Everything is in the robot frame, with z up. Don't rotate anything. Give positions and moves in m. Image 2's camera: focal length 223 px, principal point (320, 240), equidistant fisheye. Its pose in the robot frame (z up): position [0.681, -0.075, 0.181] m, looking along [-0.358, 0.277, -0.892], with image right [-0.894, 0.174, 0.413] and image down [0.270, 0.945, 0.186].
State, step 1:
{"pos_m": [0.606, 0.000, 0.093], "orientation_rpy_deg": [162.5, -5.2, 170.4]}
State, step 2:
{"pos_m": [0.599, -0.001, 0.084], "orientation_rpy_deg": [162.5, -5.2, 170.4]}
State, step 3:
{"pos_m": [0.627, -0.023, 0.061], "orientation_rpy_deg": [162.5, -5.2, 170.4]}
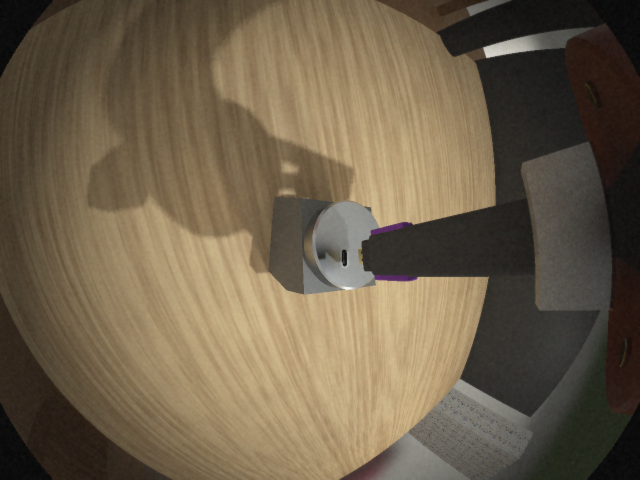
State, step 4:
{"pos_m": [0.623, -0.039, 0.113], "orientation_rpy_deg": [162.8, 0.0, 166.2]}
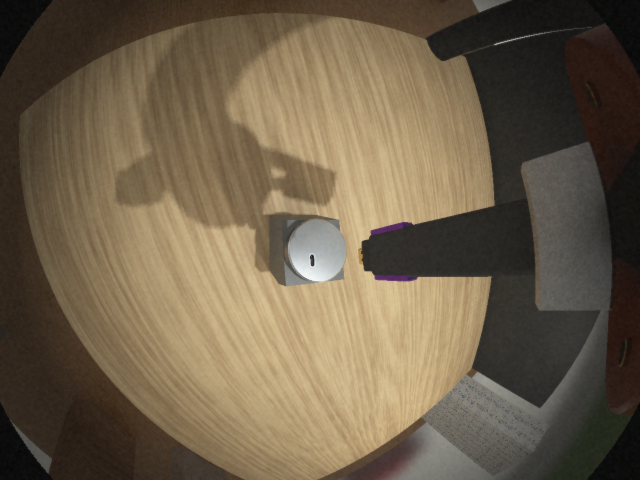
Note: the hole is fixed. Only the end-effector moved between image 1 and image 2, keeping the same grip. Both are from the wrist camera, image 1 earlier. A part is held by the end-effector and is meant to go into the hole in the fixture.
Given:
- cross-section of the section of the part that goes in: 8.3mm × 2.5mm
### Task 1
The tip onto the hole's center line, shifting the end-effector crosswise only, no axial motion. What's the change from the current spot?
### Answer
[0.000, 0.000, 0.000]
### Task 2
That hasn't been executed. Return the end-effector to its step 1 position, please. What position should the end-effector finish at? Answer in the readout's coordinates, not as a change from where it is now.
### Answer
[0.606, 0.000, 0.093]
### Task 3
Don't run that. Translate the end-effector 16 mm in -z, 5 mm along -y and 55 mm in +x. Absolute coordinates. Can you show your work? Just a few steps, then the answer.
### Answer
Now at [0.623, -0.039, 0.113]
Move by [0.055, -0.005, -0.016]
x: 0.623 + 0.055 = 0.678
y: -0.039 - 0.005 = -0.044
z: 0.113 - 0.016 = 0.097
Answer: [0.678, -0.044, 0.097]
